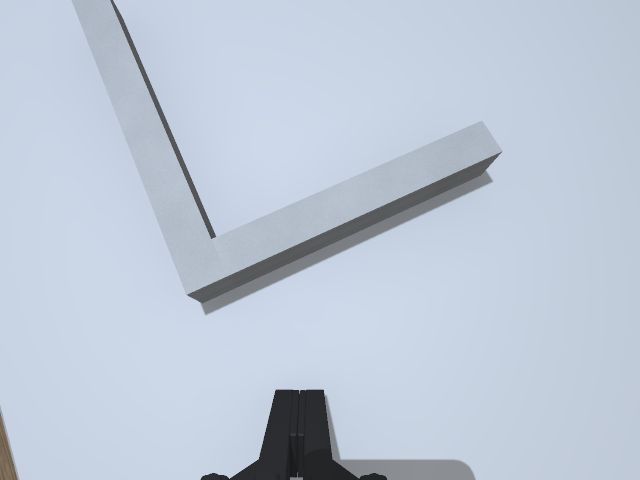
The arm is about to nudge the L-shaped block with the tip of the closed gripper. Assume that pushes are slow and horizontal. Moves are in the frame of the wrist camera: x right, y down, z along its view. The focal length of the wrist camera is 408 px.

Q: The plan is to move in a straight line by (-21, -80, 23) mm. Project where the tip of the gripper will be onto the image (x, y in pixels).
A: (254, 208)

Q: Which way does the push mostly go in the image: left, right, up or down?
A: up

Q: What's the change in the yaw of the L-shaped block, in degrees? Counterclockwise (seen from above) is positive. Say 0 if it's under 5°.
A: 0

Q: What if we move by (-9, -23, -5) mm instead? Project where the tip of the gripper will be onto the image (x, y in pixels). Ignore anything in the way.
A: (275, 353)
